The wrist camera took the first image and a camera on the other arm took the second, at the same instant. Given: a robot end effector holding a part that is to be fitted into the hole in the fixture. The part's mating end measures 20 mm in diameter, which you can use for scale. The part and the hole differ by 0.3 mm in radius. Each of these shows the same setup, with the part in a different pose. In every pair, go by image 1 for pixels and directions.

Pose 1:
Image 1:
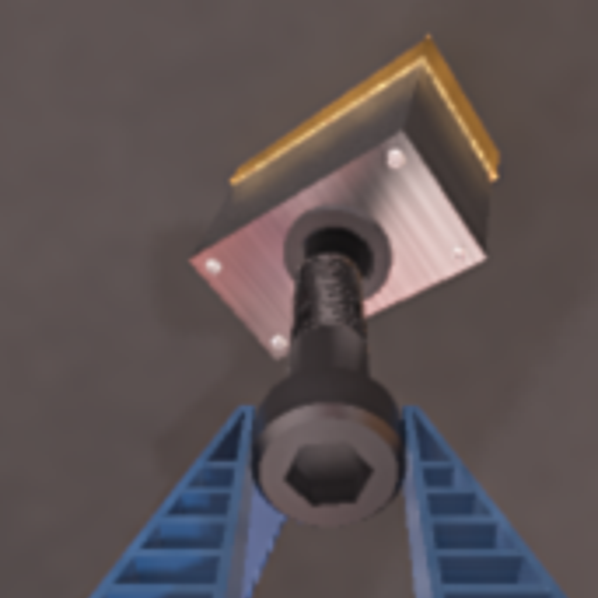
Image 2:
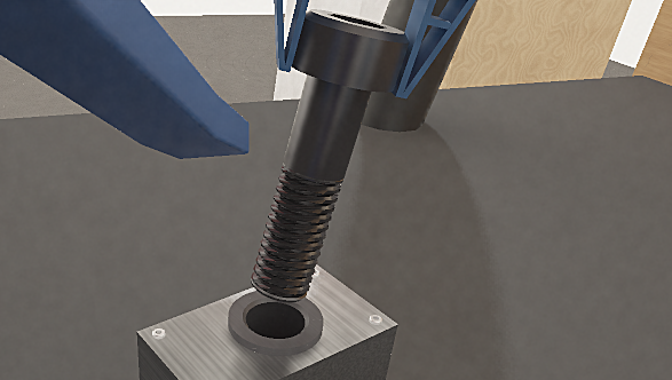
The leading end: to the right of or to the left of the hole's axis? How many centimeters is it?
0.01 cm right

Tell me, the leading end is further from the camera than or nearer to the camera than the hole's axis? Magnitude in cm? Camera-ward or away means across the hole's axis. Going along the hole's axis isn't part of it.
0.03 cm further

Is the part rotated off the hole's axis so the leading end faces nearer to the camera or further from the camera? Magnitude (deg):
11 degrees further
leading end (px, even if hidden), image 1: (328, 284)
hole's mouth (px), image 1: (336, 259)

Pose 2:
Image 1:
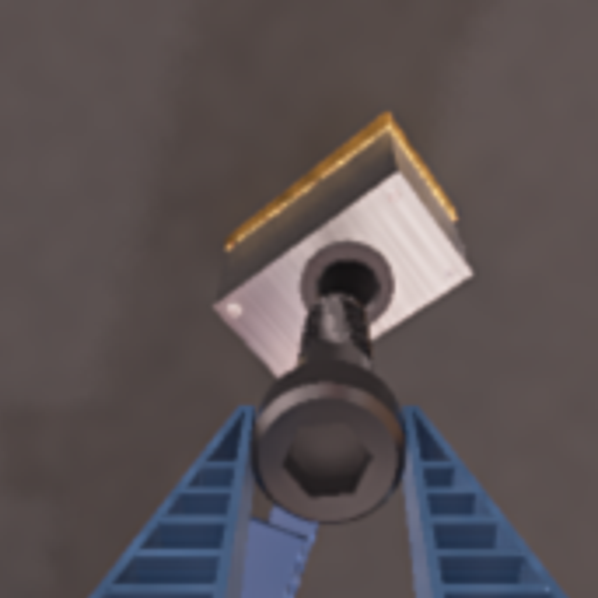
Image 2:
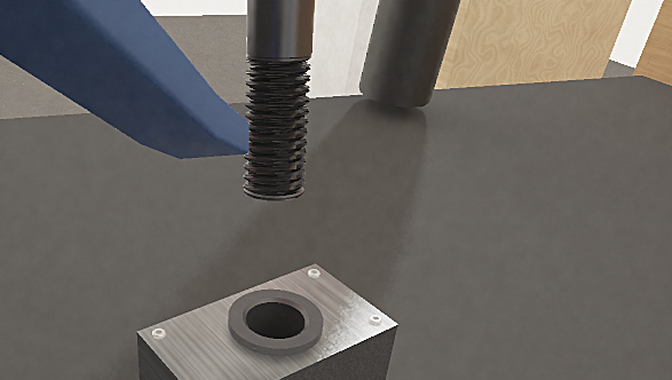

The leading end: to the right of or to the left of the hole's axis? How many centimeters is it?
0.35 cm left

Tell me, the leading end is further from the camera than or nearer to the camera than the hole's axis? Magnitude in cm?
0.91 cm nearer

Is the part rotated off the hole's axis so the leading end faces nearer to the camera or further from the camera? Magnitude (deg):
11 degrees further
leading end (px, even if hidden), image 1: (337, 326)
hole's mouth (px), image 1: (347, 289)

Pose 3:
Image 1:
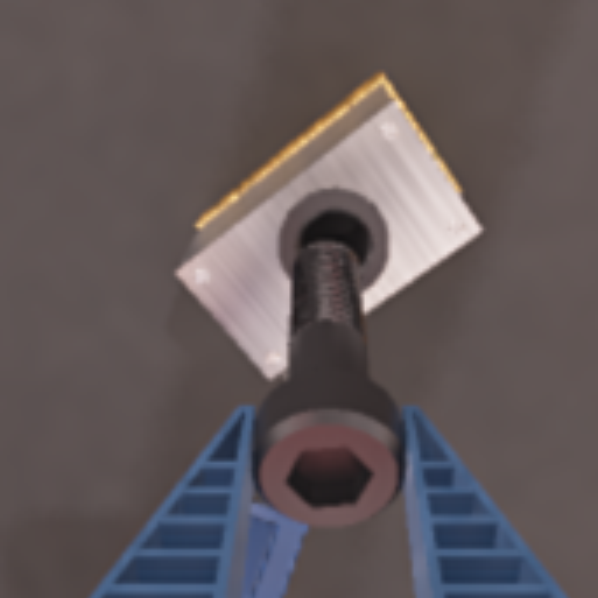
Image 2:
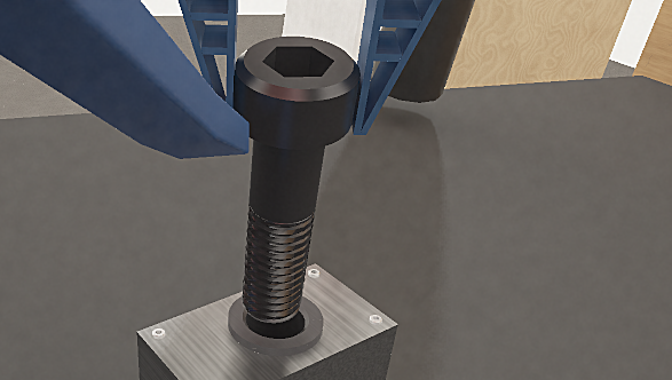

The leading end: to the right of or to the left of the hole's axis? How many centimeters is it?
0.23 cm left

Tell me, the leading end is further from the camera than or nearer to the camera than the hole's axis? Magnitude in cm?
0.43 cm further

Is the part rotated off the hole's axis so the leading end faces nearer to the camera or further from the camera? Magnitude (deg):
9 degrees nearer
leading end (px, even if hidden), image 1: (326, 272)
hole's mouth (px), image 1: (334, 247)

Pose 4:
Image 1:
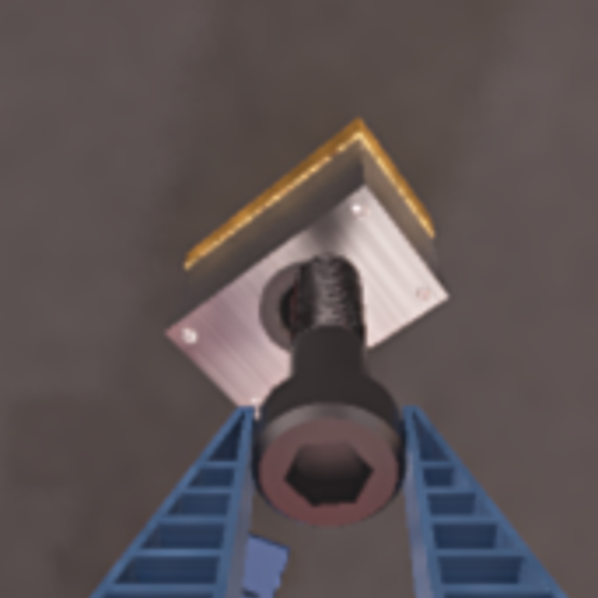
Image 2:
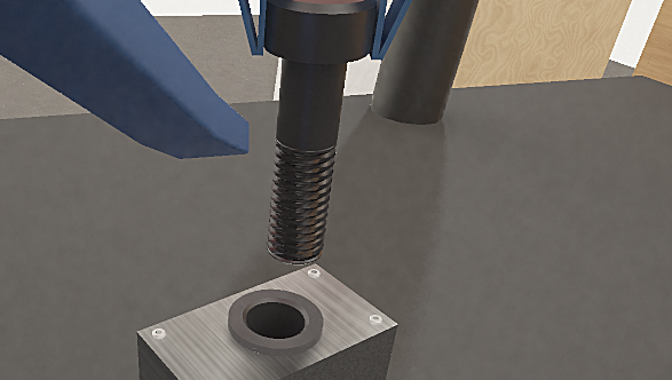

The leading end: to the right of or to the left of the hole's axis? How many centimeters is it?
0.51 cm right

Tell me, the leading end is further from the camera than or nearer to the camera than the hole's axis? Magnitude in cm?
1.78 cm nearer

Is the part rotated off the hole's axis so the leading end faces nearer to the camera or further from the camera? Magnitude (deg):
0 degrees
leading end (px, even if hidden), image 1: (328, 284)
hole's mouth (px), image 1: (311, 313)

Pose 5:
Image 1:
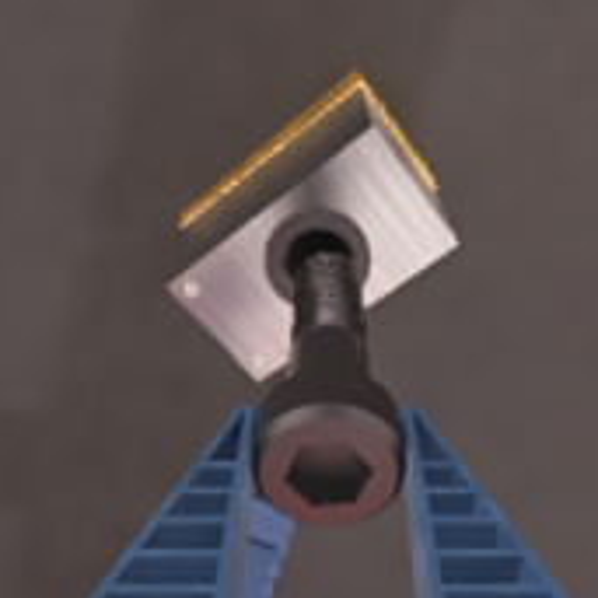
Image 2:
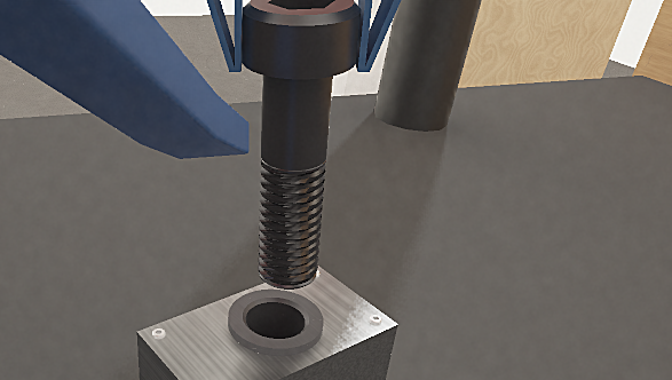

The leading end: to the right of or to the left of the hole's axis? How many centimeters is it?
0.27 cm right

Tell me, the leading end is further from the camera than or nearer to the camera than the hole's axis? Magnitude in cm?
0.12 cm nearer

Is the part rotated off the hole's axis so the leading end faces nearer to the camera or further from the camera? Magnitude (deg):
0 degrees
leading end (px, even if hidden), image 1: (328, 284)
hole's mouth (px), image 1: (317, 263)
